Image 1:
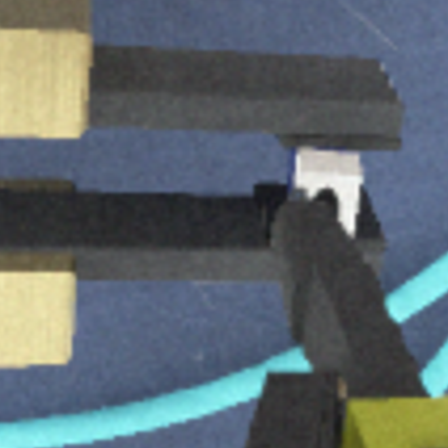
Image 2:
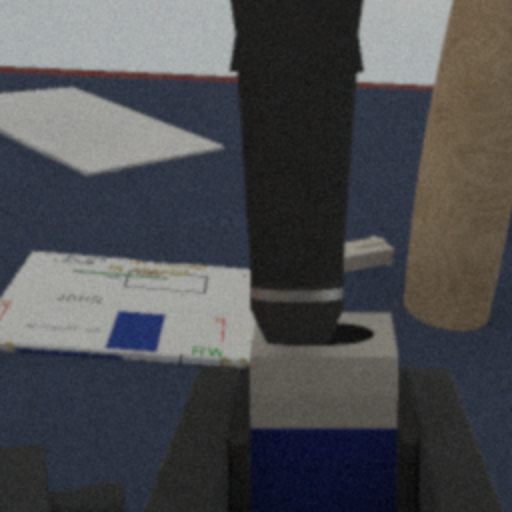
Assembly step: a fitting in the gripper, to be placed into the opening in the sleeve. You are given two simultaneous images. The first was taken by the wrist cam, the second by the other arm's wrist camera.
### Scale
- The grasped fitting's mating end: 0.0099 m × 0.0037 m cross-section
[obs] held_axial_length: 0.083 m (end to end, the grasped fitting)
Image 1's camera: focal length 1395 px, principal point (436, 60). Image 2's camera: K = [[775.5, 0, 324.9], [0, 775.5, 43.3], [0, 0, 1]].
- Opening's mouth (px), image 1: (323, 220)
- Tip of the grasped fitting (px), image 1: (293, 206)
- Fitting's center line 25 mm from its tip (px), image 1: (329, 294)
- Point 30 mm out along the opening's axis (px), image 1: (326, 327)
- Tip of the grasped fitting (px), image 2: (296, 341)
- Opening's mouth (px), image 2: (323, 333)
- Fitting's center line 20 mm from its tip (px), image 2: (297, 149)
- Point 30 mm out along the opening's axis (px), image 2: (323, 67)
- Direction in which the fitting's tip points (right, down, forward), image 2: [0.00, 1.00, -0.05]
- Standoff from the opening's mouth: 1.7 mm
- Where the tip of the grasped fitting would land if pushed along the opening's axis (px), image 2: (296, 357)
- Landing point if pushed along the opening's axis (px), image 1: (293, 201)
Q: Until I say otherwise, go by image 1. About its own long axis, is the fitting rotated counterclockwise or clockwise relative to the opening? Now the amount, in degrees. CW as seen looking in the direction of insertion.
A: 0°
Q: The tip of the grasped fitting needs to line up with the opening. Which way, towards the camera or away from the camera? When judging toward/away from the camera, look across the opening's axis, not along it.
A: Away
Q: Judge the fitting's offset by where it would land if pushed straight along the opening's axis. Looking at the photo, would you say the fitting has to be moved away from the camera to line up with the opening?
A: Yes
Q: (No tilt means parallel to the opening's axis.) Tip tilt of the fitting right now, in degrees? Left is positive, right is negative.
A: +11°
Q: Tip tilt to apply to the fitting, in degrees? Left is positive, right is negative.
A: -11°
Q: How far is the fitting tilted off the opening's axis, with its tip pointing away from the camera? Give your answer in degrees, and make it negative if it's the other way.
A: -1
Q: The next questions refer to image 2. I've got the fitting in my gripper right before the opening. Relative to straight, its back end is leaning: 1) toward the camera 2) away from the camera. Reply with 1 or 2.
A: 2
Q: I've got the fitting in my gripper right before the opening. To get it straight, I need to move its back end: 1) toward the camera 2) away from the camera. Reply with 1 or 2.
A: 1
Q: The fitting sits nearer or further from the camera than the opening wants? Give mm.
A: Nearer, 4.7 mm.
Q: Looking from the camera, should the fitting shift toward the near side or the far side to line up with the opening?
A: Far side
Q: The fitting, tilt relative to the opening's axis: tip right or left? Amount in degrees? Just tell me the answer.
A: 0°
